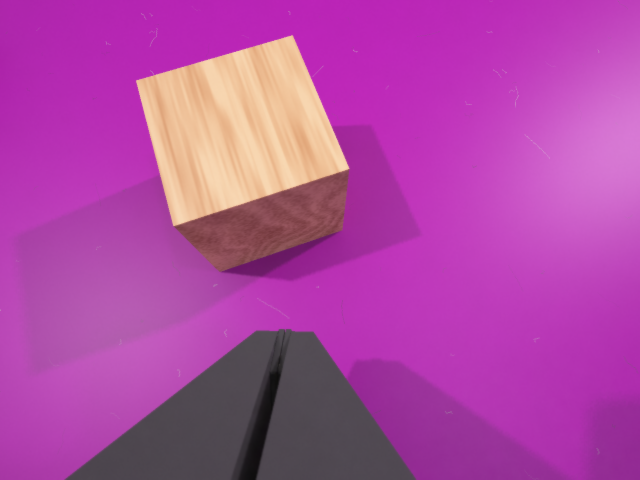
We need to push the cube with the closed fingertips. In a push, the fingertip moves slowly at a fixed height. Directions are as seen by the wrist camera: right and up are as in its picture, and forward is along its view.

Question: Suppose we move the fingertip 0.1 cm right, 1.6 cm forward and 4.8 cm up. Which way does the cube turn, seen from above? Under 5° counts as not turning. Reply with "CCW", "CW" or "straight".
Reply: CCW

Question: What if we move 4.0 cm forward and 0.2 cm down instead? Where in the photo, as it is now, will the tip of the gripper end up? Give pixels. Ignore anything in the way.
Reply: (295, 324)
